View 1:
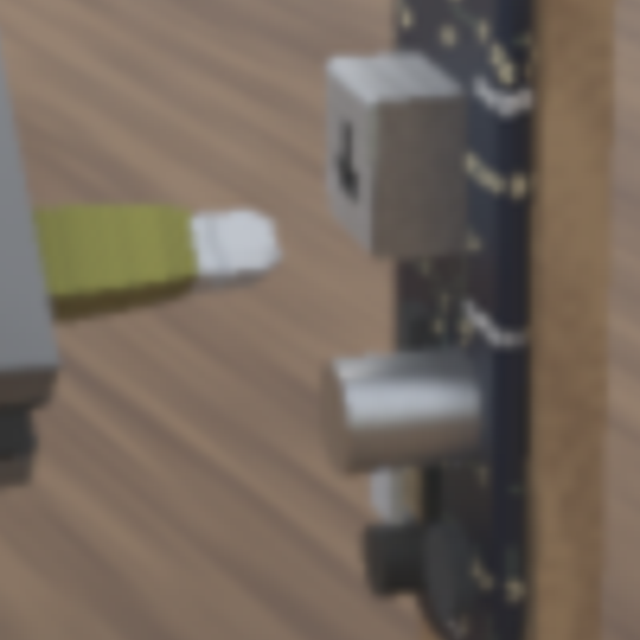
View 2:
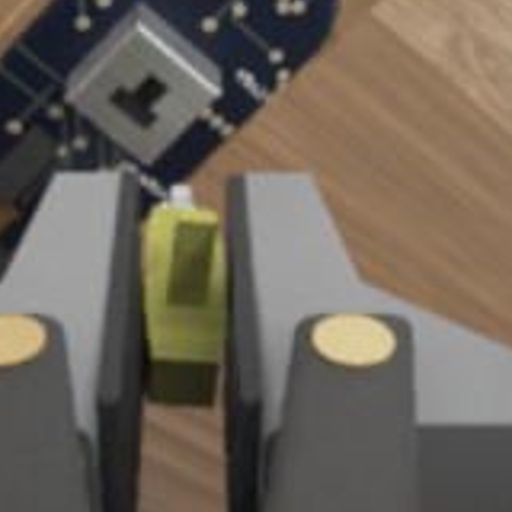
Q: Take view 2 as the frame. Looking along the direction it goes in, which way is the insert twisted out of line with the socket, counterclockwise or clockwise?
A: It's twisted 36° counterclockwise out of line.
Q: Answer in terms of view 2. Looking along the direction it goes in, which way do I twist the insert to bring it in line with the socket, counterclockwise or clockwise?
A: Twist it 36° clockwise.
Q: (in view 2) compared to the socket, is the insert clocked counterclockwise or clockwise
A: counterclockwise
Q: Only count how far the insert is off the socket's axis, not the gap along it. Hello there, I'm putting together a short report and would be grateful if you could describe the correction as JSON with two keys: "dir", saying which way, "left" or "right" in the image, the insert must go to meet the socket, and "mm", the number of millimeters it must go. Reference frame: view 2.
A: {"dir": "left", "mm": 3.7}
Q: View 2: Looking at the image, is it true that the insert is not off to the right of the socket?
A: No
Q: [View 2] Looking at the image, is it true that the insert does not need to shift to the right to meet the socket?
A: Yes
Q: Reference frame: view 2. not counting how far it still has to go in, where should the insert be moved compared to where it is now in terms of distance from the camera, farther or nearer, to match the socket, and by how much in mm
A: nearer, 7.0 mm
